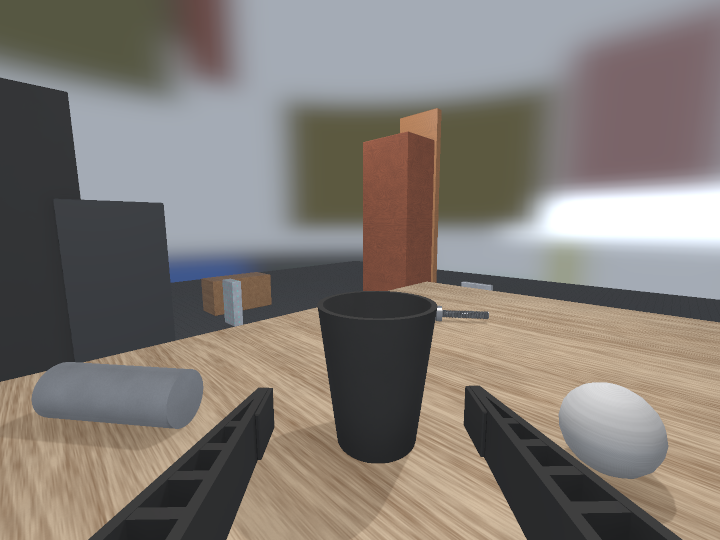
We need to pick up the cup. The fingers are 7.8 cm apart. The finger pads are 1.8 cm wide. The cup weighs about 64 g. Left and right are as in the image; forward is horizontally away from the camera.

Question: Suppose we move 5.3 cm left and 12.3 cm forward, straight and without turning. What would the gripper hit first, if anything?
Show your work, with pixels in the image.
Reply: Path of the gripper's tip: (369, 406) to (297, 319)
Height above the table: 6.8 cm to 6.8 cm
After 4.9 cm, a finger hits the cup at (403, 345).
Answer: The cup
